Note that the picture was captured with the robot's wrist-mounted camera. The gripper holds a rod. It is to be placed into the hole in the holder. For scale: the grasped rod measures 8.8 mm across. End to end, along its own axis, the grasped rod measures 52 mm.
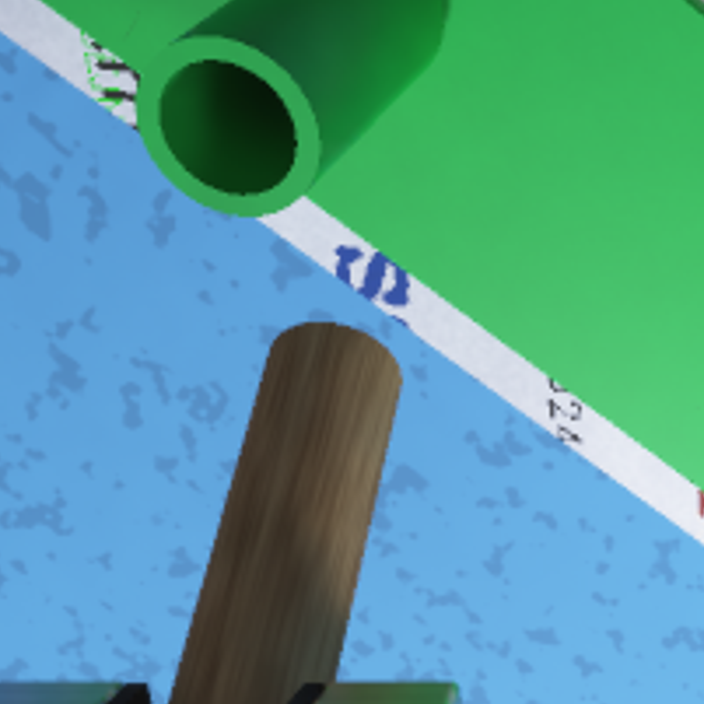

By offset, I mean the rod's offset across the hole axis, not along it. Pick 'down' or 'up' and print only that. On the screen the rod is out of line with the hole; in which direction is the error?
down
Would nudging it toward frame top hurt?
No
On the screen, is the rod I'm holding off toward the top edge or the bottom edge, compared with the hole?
bottom
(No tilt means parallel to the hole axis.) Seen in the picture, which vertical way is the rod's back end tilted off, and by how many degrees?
Down, 18°
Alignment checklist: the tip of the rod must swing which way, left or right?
right
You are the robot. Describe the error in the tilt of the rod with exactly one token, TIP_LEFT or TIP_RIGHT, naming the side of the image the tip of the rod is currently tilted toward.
TIP_LEFT
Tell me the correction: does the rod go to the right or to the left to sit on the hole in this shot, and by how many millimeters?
To the left, 8.5 millimeters
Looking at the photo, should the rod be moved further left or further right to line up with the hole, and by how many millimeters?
Further left, 8.5 mm
